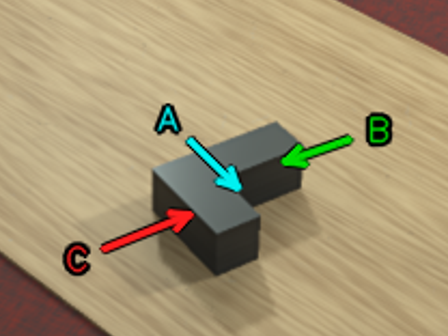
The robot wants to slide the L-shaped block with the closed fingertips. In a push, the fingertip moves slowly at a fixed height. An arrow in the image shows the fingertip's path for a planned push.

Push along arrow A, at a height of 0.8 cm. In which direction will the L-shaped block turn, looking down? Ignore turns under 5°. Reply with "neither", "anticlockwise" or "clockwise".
clockwise
